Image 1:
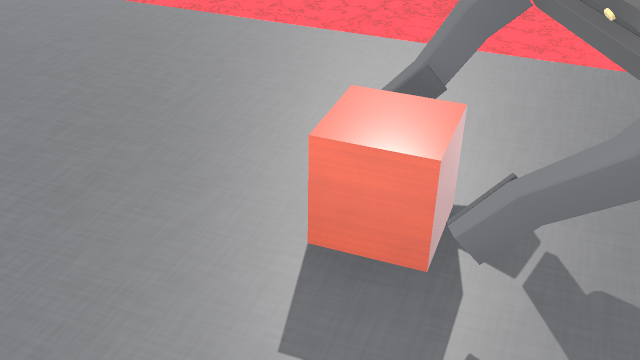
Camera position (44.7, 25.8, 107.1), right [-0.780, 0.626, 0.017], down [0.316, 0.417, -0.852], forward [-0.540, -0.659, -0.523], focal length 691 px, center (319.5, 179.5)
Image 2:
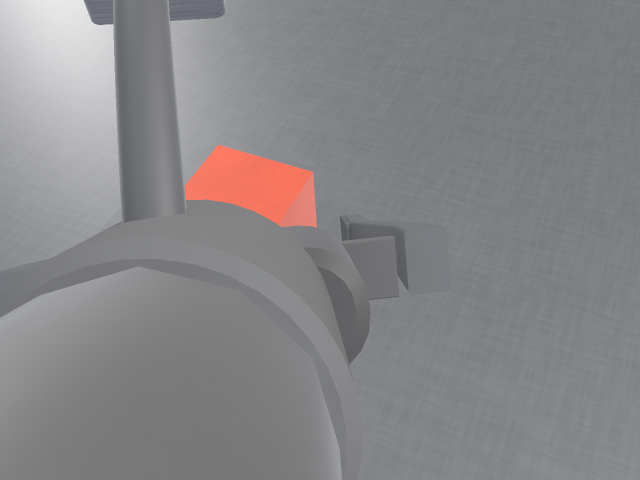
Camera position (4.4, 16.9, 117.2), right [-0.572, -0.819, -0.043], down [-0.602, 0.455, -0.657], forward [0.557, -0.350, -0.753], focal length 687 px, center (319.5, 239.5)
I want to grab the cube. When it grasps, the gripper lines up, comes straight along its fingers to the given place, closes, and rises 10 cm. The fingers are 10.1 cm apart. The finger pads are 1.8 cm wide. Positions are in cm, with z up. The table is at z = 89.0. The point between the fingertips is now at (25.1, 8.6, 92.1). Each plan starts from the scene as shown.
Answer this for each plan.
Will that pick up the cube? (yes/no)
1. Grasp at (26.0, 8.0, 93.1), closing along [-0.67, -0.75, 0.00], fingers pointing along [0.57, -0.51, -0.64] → yes
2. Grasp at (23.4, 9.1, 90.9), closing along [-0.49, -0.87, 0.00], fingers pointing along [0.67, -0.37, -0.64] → no
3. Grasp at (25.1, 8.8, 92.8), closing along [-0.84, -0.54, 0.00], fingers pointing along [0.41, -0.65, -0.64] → yes
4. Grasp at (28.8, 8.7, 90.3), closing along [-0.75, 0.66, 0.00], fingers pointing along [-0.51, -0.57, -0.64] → no
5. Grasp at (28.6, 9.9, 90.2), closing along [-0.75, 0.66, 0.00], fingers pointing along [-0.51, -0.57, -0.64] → no
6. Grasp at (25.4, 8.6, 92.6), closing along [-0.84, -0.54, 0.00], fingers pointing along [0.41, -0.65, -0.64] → yes
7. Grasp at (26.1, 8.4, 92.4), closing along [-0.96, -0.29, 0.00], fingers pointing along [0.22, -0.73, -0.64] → yes
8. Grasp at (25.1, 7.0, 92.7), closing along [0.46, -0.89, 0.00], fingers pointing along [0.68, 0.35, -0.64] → yes
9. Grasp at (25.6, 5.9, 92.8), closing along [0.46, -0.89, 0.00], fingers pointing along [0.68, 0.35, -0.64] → yes
